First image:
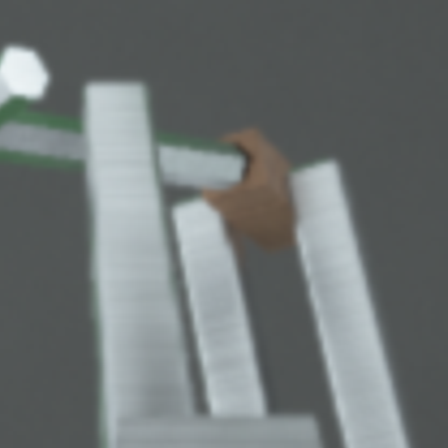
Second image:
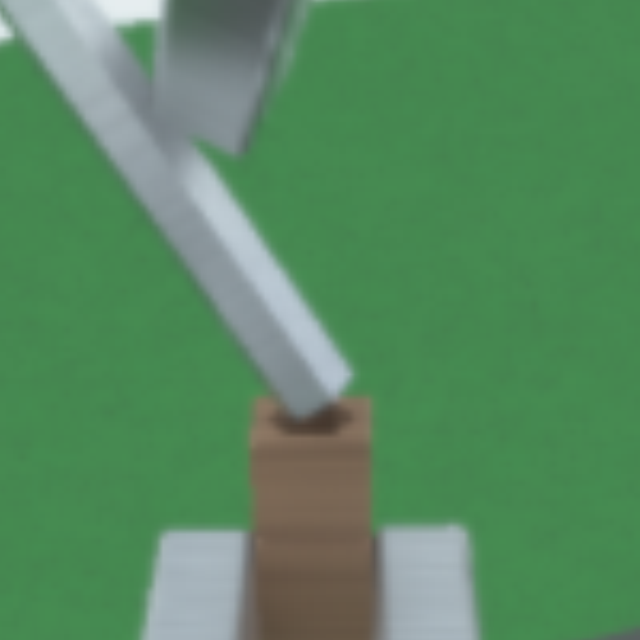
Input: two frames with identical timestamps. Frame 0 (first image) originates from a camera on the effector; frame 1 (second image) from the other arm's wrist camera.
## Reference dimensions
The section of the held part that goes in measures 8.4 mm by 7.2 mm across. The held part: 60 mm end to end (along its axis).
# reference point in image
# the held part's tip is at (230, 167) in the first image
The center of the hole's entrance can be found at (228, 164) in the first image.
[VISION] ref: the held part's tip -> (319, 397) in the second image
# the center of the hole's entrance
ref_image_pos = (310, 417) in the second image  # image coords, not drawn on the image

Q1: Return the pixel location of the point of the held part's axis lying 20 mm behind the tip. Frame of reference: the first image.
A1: (140, 154)

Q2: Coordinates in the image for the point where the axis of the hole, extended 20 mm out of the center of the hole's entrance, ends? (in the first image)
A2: (190, 129)

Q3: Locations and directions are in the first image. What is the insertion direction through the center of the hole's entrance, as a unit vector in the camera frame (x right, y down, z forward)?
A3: [0.44, 0.33, 0.83]

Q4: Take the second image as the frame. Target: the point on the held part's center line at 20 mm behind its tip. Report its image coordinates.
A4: (206, 236)

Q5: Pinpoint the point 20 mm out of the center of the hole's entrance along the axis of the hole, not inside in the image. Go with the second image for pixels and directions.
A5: (304, 231)

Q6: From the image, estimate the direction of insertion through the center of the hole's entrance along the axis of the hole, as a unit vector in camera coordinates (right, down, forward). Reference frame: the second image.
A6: [0.01, 0.87, 0.49]

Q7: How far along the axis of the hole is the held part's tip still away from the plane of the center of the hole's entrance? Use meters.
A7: 0.003 m

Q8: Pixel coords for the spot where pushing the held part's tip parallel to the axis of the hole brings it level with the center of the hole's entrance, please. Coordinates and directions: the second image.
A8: (320, 425)

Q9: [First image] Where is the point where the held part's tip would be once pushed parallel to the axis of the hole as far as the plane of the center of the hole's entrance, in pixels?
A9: (236, 172)

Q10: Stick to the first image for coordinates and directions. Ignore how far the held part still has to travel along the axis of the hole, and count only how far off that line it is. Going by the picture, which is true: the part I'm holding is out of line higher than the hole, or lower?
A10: lower

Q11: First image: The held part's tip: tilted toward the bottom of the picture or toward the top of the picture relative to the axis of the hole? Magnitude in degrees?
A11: 4° up

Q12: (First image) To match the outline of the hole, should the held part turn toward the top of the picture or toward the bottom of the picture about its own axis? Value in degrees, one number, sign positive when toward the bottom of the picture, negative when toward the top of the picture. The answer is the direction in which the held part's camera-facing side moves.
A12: -1

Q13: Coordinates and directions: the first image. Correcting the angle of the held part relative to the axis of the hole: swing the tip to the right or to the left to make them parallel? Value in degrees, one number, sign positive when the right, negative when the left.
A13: -31
